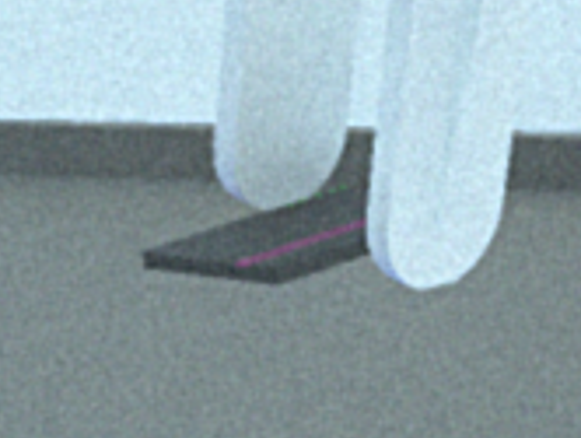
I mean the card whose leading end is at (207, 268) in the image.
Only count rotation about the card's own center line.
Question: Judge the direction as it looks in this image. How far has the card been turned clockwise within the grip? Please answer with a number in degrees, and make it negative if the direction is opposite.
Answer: -16
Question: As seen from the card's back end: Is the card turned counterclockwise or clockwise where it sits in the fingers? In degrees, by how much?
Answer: clockwise, 16°
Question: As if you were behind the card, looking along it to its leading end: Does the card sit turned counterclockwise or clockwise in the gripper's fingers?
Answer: clockwise
